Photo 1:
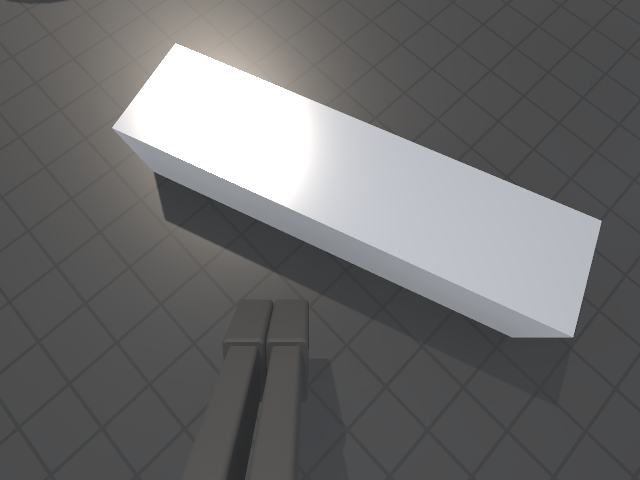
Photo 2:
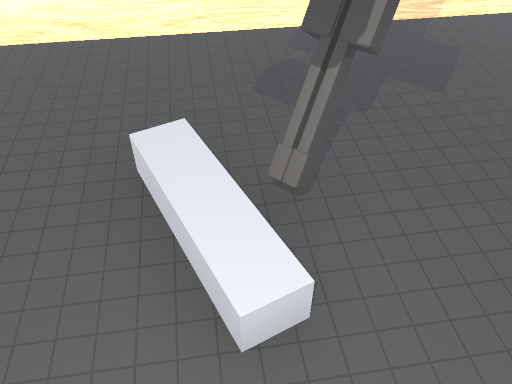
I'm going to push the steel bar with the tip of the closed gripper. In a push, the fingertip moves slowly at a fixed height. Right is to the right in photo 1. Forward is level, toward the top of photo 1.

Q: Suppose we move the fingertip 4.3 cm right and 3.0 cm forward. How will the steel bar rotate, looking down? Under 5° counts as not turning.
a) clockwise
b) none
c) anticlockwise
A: c
